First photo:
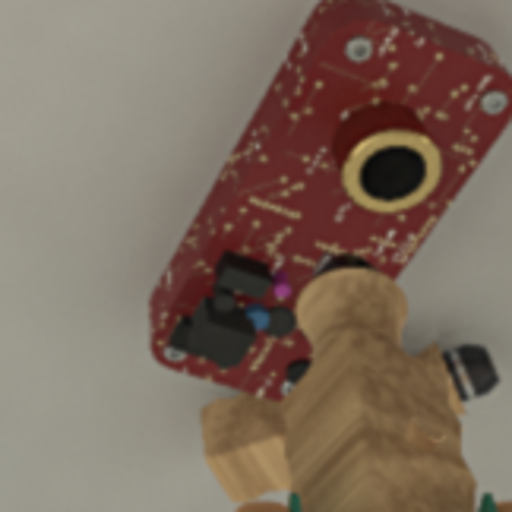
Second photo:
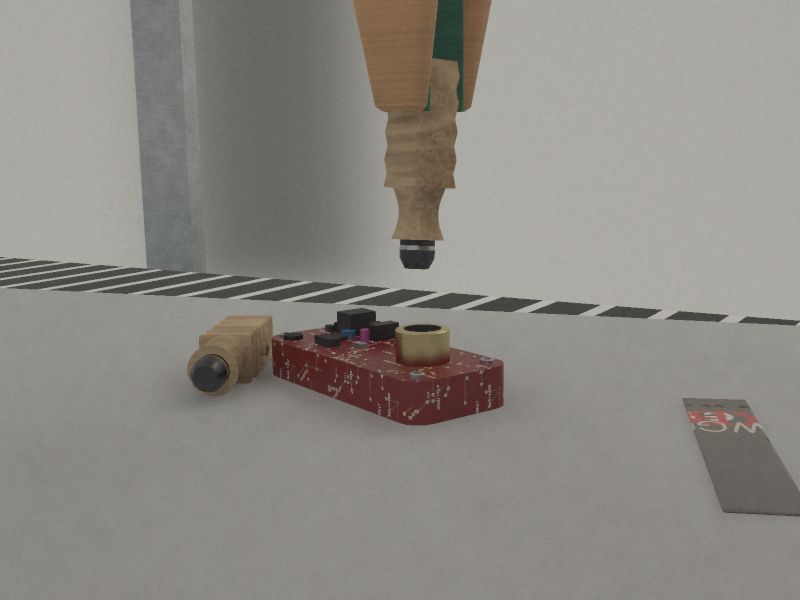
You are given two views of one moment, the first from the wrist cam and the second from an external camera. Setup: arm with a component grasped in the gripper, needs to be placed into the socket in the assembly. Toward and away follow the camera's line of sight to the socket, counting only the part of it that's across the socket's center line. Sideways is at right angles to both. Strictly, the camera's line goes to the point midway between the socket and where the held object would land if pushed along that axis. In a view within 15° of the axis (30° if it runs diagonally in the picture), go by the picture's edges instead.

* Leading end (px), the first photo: (345, 272)
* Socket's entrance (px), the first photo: (392, 173)
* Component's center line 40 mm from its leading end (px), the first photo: (377, 482)
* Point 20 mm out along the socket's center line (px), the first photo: (424, 248)
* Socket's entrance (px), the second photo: (422, 328)
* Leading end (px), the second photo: (416, 268)
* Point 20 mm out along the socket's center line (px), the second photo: (421, 262)
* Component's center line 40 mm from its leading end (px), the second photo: (420, 138)
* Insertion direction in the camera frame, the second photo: [0.02, 0.99, 0.17]
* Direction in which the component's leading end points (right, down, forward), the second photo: [-0.03, 1.00, 0.08]
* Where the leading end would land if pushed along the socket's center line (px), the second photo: (417, 320)
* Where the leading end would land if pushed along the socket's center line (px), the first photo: (326, 210)
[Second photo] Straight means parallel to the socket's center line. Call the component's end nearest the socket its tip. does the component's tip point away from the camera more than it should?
no
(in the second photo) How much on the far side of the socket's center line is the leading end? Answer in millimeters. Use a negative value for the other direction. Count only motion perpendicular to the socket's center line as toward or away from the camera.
12.7
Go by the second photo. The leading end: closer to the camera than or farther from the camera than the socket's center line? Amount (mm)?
Farther, 12.7 mm
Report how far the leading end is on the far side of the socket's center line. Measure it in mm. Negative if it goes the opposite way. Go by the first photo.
2.9
